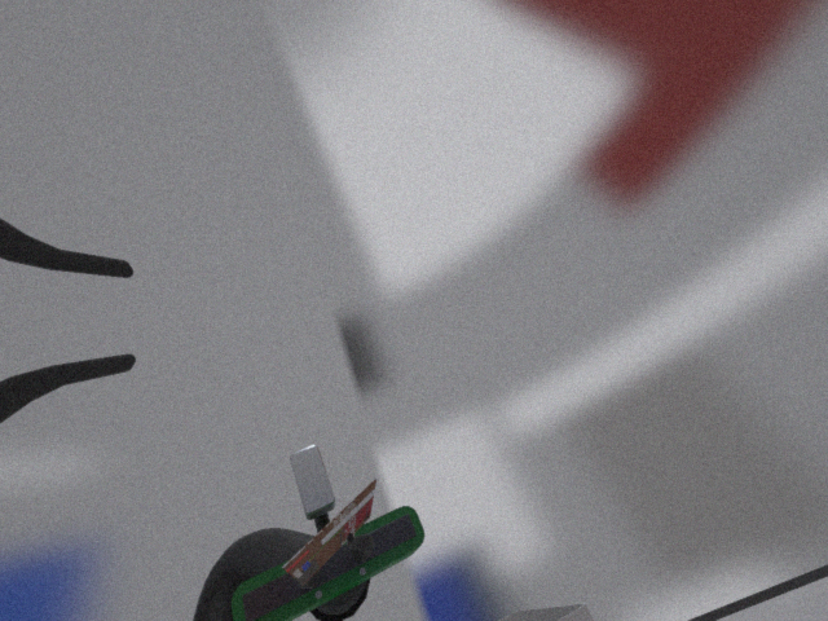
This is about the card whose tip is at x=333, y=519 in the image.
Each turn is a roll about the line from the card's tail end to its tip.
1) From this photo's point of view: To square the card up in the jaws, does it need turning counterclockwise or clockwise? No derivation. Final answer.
clockwise
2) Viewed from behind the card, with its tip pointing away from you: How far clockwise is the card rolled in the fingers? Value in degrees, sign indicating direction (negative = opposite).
20
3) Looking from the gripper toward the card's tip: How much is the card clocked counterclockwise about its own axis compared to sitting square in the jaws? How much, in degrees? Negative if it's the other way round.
-20
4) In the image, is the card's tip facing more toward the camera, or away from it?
toward
